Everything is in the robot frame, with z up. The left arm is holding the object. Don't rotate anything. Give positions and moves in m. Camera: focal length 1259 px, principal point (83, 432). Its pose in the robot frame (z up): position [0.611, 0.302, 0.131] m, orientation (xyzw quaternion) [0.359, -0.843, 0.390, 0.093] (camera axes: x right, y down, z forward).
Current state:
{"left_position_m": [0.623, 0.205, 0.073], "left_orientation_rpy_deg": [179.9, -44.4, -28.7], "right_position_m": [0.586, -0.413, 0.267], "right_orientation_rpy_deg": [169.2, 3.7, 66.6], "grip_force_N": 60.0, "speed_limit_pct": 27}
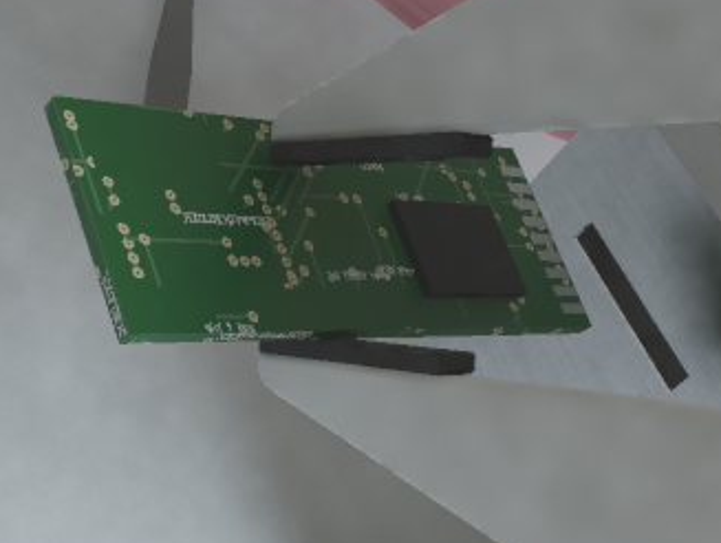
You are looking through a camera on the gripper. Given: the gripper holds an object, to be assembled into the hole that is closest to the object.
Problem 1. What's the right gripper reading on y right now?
-0.413
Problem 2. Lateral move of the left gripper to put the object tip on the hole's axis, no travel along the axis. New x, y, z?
[0.619, 0.208, 0.071]
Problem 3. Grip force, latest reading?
60.0 N
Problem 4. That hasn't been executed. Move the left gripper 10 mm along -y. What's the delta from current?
[0.000, -0.010, 0.000]
